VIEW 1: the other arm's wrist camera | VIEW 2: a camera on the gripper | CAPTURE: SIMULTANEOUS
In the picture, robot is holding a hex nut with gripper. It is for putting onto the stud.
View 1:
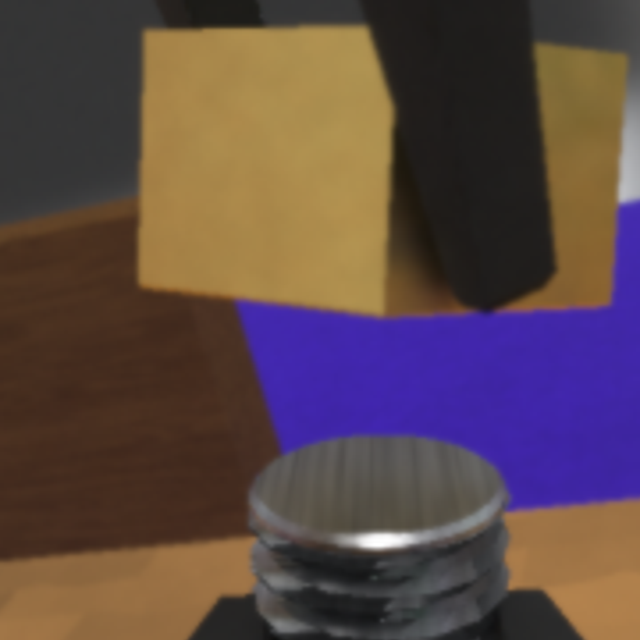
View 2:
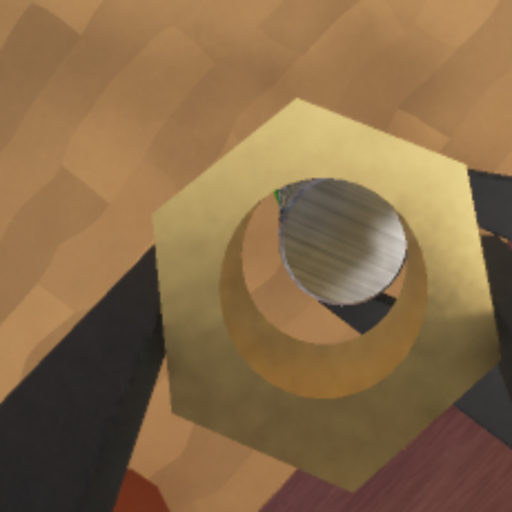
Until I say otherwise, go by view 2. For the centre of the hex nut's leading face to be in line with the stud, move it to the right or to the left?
right
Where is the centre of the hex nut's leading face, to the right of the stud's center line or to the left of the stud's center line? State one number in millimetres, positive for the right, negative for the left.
-4.8
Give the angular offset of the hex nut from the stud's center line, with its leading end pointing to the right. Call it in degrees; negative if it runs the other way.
4
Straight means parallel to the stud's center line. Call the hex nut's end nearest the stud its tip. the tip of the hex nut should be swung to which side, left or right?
left
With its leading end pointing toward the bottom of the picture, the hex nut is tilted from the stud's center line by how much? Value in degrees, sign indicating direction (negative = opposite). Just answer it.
6
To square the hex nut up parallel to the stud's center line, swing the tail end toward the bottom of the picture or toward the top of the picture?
down
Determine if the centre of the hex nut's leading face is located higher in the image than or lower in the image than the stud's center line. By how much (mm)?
higher, 2.0 mm
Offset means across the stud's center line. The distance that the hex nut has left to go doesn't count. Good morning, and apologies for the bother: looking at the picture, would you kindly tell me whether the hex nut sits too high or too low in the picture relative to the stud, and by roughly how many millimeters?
Too high, by 2.0 mm
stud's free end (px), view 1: (377, 479)
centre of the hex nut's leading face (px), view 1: (372, 280)
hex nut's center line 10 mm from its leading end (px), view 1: (377, 171)
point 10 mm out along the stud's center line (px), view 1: (375, 372)
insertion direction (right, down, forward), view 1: [0.02, 0.98, 0.19]
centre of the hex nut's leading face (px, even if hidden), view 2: (324, 255)
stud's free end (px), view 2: (345, 239)
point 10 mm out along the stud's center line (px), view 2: (351, 254)
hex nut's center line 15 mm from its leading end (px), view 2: (323, 275)
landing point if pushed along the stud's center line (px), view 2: (318, 227)
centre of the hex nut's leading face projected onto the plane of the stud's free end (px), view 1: (376, 457)
